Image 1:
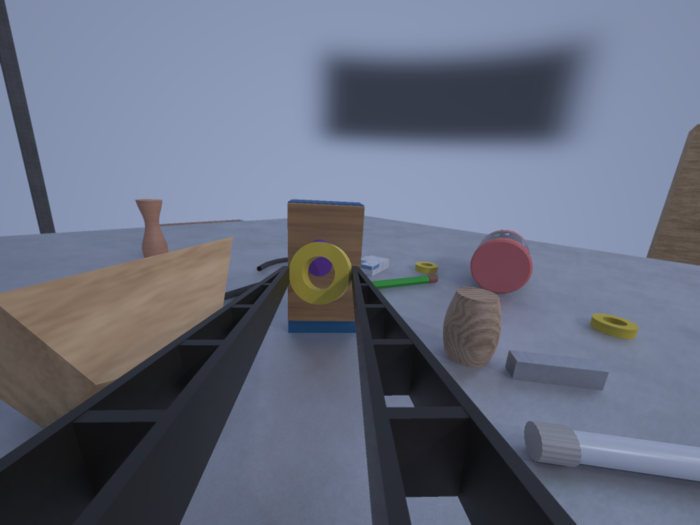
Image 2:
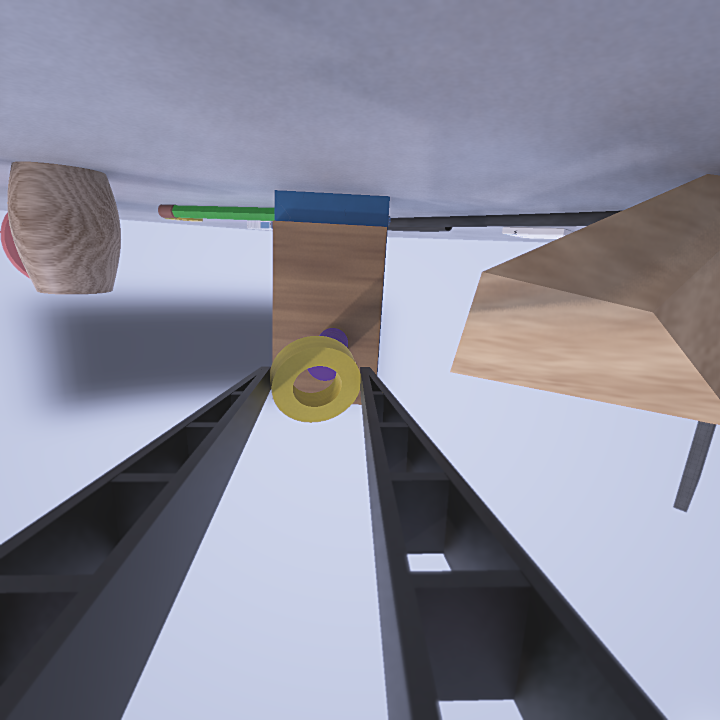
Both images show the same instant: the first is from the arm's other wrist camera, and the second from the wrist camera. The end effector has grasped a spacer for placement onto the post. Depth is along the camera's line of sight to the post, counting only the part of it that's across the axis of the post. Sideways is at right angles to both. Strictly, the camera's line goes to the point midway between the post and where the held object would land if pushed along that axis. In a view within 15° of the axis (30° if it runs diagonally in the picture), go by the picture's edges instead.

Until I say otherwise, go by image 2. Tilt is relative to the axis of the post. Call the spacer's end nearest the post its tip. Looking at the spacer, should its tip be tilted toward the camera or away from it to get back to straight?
away
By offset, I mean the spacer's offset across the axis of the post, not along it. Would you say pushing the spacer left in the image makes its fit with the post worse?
Yes
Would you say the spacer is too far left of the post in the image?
Yes
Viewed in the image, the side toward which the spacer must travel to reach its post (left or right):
Right
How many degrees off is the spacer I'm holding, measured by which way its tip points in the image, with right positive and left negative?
-21°
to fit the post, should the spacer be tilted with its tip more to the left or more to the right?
right
